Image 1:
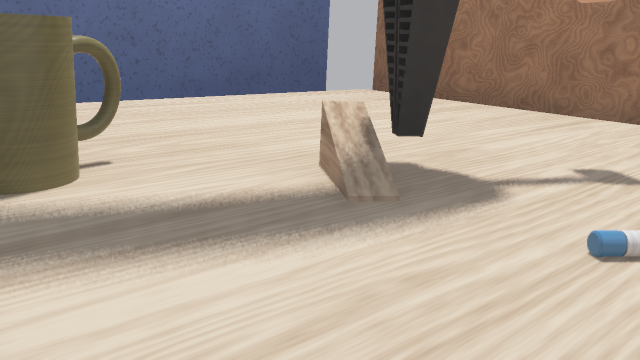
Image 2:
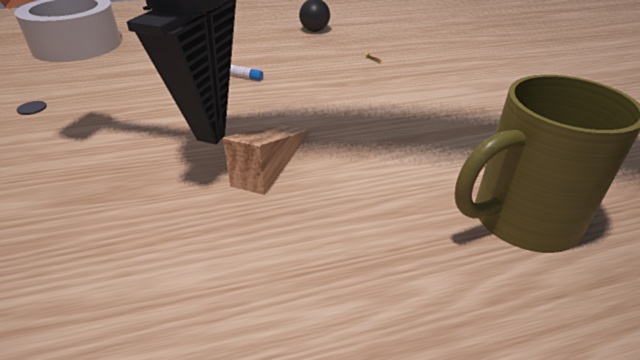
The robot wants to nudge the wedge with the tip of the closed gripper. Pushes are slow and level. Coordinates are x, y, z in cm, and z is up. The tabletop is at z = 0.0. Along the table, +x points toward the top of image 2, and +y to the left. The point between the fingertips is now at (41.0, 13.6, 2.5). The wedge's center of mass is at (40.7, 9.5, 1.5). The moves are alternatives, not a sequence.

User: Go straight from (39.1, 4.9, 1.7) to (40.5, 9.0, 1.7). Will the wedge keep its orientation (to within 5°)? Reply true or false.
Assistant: true

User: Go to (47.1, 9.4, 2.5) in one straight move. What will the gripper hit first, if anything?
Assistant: Nothing

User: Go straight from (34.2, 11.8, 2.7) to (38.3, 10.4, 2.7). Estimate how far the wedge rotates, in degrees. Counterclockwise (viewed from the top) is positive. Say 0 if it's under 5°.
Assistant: 0

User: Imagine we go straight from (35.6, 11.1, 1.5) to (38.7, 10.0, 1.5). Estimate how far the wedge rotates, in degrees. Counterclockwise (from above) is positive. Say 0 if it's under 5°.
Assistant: 0

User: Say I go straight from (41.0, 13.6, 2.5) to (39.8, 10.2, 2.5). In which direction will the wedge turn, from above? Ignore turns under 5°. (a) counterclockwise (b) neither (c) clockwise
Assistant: a

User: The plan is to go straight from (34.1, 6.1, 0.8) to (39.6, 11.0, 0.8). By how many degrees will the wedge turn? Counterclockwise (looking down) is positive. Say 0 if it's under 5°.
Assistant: -34

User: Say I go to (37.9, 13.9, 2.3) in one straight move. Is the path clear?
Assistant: Yes.

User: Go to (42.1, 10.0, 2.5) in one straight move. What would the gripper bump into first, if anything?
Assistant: The wedge

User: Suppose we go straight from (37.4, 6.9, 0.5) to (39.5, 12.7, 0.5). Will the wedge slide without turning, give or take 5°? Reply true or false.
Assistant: false

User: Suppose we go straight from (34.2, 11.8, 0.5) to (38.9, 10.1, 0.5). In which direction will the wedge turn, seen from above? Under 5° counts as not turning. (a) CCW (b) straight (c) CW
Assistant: b

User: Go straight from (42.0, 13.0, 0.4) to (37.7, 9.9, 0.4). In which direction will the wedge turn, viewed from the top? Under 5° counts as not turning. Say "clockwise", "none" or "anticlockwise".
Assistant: anticlockwise

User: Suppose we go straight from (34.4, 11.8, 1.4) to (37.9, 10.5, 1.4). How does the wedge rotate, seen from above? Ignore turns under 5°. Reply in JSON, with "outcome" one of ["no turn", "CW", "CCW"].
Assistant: {"outcome": "no turn"}

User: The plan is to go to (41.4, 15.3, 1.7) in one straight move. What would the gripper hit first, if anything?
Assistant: Nothing

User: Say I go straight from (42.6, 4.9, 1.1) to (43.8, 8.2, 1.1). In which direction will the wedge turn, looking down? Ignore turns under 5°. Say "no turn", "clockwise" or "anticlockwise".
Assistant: anticlockwise
